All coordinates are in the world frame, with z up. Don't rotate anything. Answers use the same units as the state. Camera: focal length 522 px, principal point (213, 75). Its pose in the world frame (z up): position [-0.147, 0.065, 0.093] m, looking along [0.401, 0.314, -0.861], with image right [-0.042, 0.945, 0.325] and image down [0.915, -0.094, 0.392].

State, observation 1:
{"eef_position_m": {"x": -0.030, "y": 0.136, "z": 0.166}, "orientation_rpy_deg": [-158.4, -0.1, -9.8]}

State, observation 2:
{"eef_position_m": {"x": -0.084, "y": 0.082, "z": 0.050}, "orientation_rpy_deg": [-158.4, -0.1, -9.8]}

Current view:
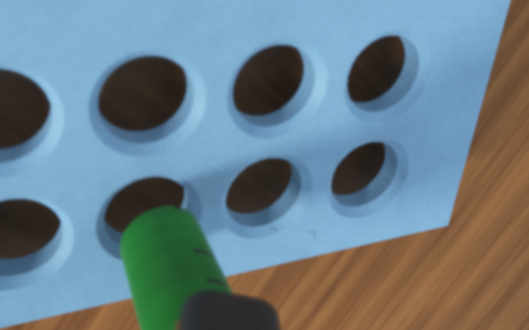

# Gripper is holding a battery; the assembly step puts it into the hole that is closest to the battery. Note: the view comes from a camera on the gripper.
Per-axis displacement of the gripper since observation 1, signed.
{"x": -0.054, "y": -0.054, "z": -0.116}
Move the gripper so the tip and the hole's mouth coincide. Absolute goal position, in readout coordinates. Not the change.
{"x": -0.085, "y": 0.081, "z": 0.045}
